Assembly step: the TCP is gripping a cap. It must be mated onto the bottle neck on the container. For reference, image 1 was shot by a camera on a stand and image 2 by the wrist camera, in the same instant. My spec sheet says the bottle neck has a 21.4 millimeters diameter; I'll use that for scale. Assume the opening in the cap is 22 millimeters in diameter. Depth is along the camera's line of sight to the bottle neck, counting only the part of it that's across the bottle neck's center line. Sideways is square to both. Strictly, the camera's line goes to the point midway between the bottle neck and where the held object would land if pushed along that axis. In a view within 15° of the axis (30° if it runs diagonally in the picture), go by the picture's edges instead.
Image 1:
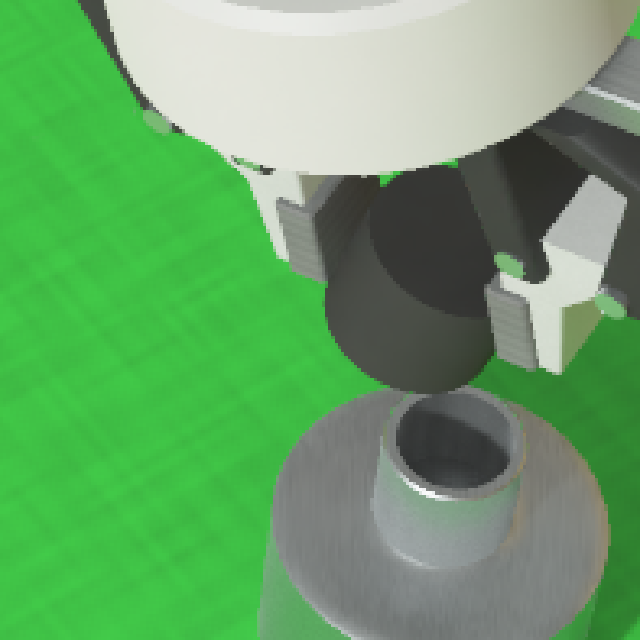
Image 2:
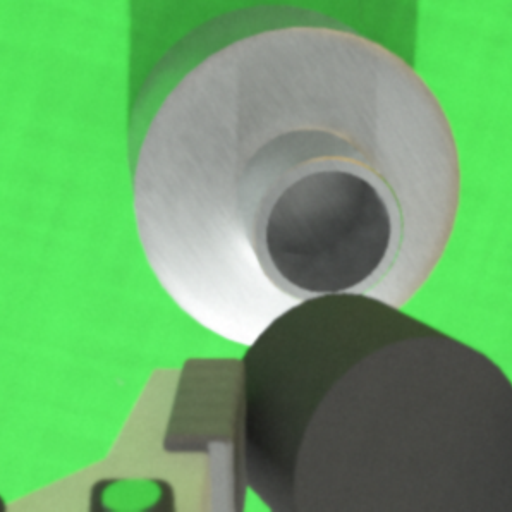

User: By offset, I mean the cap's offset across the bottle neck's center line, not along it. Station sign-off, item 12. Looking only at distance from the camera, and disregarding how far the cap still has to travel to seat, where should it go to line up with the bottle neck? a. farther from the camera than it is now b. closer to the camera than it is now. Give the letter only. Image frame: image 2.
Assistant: b
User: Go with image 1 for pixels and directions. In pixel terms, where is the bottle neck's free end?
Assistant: (455, 440)
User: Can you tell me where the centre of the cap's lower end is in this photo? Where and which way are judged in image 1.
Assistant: (408, 319)
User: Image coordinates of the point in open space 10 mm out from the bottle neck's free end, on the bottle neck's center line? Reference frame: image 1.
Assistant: (462, 402)
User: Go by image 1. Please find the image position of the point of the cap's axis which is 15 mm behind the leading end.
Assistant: (443, 261)
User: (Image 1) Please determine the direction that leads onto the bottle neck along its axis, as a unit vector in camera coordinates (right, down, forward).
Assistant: [0.00, 0.59, 0.81]
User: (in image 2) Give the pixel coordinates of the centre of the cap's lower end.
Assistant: (332, 404)
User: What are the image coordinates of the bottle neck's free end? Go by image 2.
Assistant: (329, 232)
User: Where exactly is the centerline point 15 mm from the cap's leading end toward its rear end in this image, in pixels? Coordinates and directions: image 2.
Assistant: (392, 449)
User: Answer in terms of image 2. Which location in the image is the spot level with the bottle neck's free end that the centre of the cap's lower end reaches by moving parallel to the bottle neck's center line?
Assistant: (283, 297)
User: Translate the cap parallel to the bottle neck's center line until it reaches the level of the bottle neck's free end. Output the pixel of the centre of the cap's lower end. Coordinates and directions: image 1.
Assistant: (385, 458)
